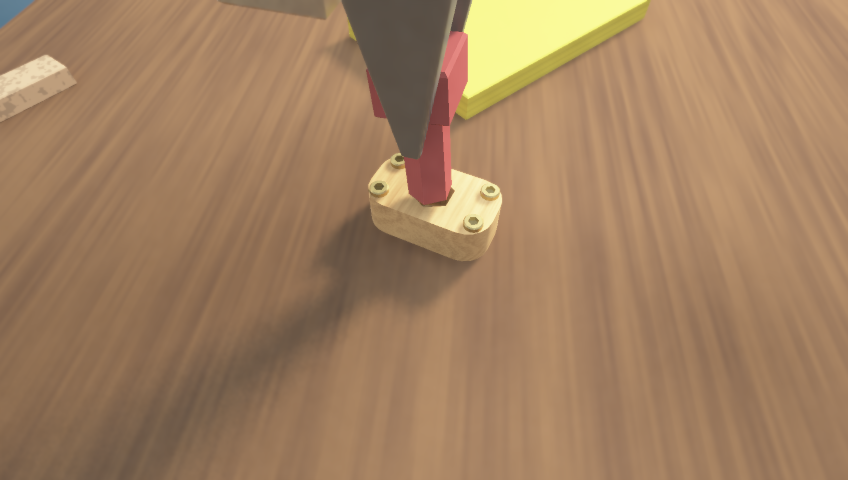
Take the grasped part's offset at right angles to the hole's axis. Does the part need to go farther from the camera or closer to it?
Farther from the camera, by 3 mm.
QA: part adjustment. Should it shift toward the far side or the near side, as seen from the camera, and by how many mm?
Far side, 3 mm
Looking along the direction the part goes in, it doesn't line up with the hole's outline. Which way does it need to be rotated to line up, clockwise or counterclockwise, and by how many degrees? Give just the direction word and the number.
clockwise 9
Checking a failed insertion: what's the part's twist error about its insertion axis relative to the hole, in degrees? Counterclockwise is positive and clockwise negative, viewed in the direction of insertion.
9°
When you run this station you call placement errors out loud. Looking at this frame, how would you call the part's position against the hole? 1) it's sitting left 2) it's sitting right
1
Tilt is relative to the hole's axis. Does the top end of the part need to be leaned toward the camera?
Yes
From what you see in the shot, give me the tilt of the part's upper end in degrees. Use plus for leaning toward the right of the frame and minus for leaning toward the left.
-4°
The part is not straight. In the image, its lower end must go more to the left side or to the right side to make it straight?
left
